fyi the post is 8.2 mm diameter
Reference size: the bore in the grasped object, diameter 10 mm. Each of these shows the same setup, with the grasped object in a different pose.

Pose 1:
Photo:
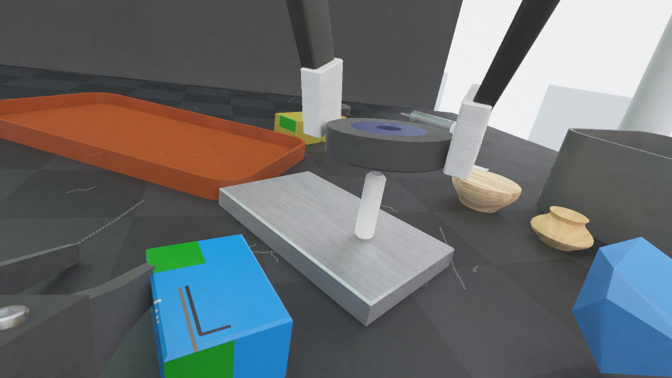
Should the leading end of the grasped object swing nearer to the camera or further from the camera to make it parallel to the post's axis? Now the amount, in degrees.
Further, 2°

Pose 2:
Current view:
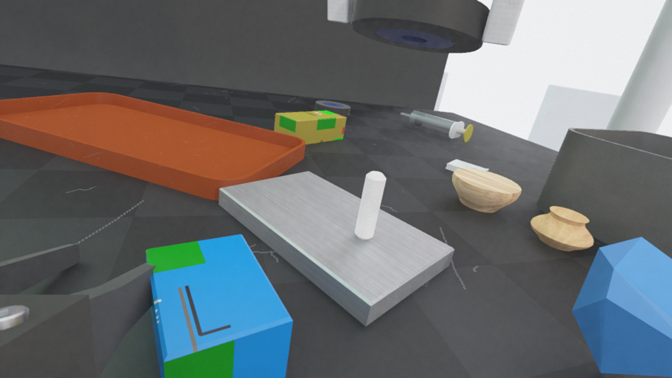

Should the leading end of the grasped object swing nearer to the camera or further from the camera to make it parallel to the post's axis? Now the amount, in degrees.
Further, 8°

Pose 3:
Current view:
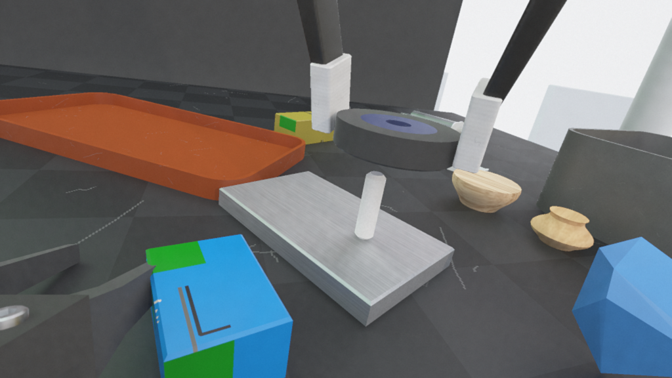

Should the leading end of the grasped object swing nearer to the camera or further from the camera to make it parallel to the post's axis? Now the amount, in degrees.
0°

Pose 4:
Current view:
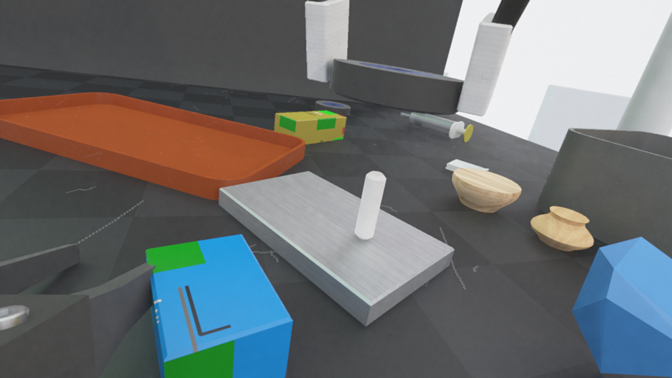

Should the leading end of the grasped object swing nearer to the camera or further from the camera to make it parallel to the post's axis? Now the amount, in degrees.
0°

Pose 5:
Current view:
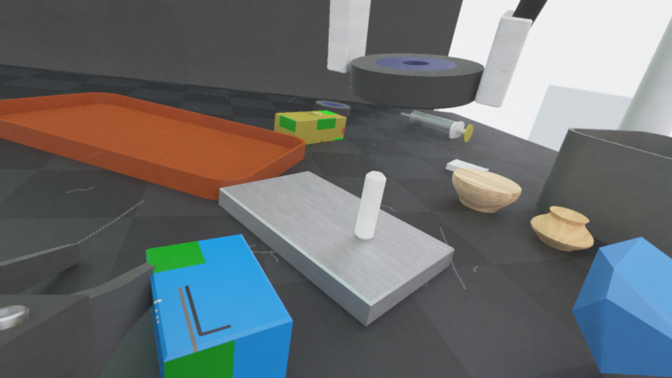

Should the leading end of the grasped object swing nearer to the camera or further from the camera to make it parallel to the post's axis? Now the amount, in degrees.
Nearer, 8°

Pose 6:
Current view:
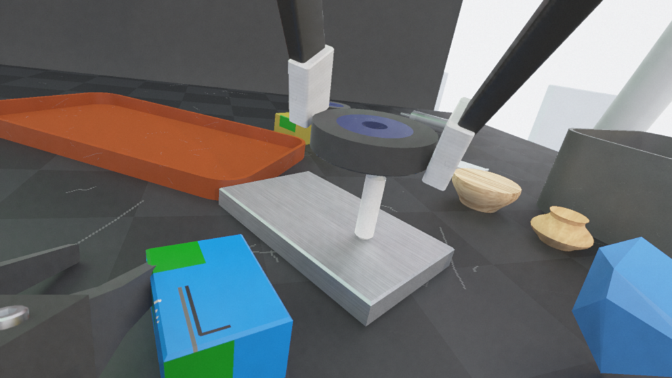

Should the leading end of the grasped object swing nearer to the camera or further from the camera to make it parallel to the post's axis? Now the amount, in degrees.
Nearer, 4°

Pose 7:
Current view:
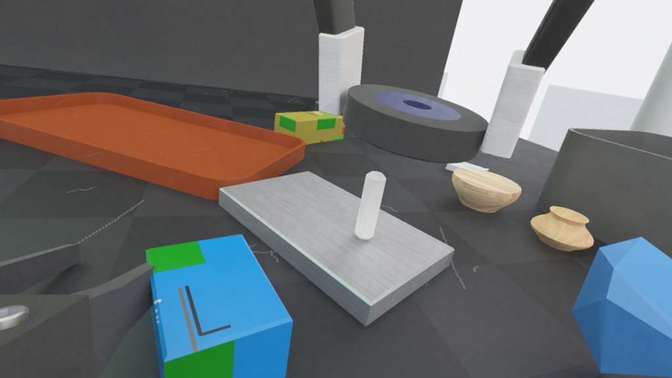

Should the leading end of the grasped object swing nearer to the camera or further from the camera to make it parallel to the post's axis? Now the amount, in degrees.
Nearer, 5°

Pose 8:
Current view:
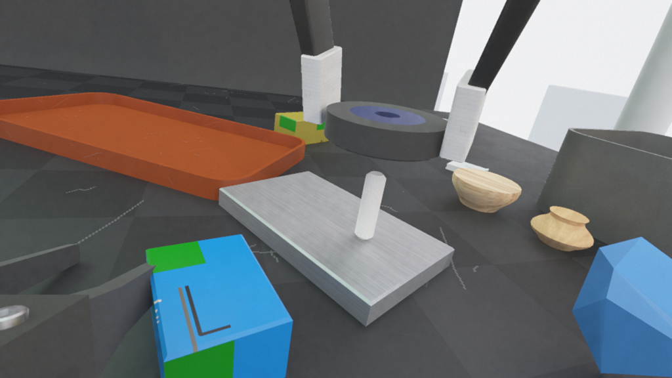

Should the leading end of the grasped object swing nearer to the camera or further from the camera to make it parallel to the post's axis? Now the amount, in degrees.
Nearer, 2°
